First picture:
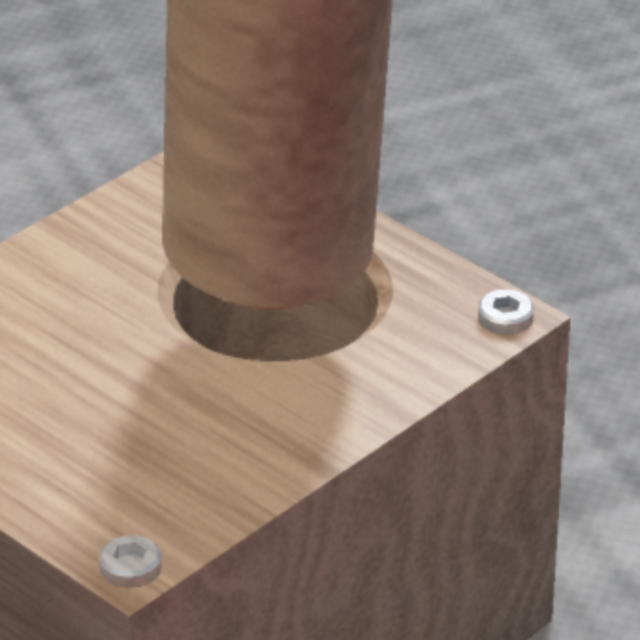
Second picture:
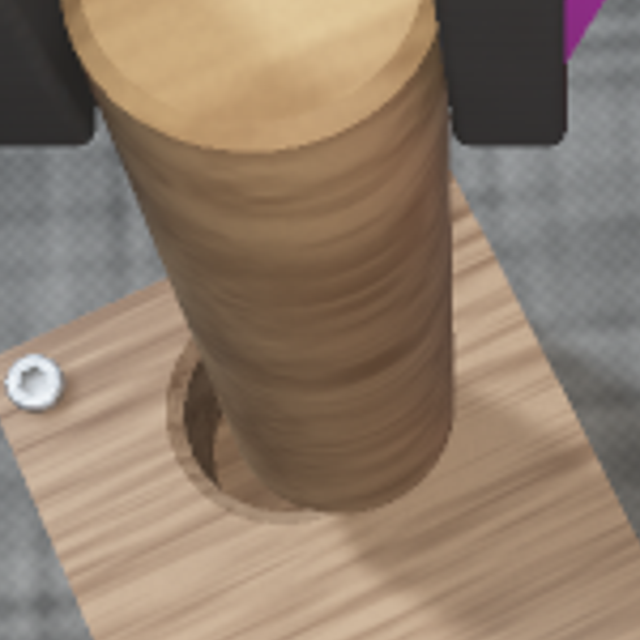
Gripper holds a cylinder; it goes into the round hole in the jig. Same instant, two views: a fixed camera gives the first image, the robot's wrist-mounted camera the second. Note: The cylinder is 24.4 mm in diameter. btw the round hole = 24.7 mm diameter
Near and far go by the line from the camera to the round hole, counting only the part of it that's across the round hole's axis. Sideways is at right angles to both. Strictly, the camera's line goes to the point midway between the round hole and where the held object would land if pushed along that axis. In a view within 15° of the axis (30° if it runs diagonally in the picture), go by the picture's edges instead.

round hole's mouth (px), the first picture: (275, 289)
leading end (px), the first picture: (267, 249)
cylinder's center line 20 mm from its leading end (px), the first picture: (274, 107)
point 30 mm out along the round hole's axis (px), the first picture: (272, 77)
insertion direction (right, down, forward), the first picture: [-0.03, 0.76, 0.64]
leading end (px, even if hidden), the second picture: (343, 408)
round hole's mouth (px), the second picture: (287, 404)
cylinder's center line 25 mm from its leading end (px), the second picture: (328, 335)
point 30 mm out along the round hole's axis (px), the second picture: (247, 330)
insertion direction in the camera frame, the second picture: [0.00, 0.26, 0.97]
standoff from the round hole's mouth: 12 mm
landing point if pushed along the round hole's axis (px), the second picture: (354, 434)
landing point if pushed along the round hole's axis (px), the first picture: (269, 332)
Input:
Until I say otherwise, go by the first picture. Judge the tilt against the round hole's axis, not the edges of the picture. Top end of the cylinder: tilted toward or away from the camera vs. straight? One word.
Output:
toward
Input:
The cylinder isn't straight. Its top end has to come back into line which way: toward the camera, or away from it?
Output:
away
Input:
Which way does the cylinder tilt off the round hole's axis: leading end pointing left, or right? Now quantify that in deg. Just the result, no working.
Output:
3° left
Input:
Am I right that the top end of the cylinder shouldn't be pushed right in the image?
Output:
Yes
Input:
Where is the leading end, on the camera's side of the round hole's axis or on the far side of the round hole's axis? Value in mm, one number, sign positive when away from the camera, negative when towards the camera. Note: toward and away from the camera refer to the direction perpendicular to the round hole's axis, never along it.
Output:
-9
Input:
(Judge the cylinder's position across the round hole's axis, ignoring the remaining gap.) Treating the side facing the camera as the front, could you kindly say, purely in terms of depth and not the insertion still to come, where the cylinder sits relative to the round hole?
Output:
In front of it
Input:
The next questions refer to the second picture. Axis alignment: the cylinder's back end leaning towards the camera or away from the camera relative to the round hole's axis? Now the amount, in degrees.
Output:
1° away
